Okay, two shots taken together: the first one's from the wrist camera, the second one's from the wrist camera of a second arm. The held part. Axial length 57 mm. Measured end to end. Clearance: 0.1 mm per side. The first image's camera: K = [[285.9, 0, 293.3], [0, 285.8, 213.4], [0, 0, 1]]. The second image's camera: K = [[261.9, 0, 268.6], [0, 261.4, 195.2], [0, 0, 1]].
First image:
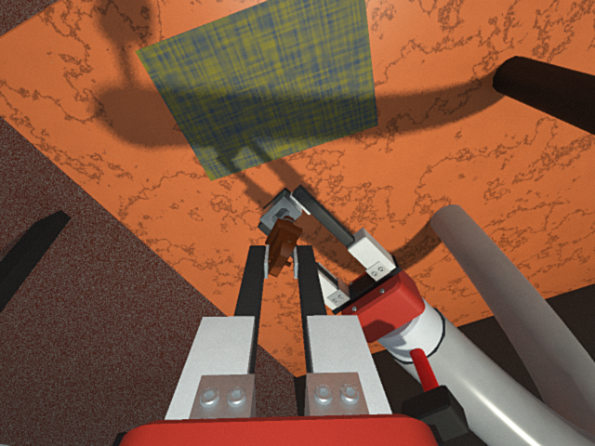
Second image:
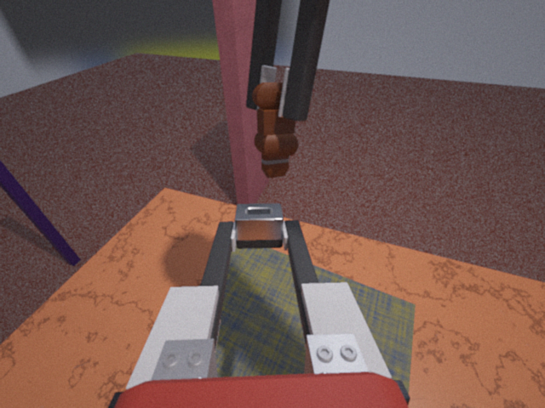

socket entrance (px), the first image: [280, 216]
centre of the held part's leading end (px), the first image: [285, 222]
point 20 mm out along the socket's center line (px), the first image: [278, 227]
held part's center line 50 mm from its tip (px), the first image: [279, 259]
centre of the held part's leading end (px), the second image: [275, 175]
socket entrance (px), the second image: [259, 210]
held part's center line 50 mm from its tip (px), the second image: [276, 95]
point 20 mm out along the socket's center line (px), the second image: [258, 184]
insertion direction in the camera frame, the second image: [0.00, 0.91, 0.42]
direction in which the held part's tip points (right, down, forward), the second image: [0.00, 0.91, 0.42]
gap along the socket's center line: 26 mm
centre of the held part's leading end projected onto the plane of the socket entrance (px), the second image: [274, 210]
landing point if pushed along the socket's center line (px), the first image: [288, 208]

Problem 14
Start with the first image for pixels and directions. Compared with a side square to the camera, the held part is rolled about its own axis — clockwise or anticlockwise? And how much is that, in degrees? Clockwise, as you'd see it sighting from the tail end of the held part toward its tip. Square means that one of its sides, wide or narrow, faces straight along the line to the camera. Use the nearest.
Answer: clockwise, 17°

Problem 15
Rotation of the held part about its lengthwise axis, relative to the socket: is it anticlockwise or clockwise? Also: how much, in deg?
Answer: anticlockwise, 18°

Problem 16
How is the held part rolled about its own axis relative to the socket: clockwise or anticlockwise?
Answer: anticlockwise

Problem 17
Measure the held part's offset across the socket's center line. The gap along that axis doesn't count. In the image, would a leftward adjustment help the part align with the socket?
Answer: Yes

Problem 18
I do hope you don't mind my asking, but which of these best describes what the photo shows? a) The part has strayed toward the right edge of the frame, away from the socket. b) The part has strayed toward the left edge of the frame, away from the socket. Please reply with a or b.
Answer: a

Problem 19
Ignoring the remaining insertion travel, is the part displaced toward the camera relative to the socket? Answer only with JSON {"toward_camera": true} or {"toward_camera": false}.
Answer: {"toward_camera": true}

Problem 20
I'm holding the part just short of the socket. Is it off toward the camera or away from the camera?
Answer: It's off toward the camera.

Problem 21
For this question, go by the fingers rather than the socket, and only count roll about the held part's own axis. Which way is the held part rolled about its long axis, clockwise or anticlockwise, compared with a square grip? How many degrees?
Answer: clockwise, 25°

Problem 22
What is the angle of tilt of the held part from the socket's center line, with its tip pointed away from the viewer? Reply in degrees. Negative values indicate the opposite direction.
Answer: 0

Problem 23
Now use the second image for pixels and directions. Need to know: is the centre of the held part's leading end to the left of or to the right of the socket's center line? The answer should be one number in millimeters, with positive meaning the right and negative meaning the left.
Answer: 11

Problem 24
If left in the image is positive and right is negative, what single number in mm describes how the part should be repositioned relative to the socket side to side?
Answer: +11 mm
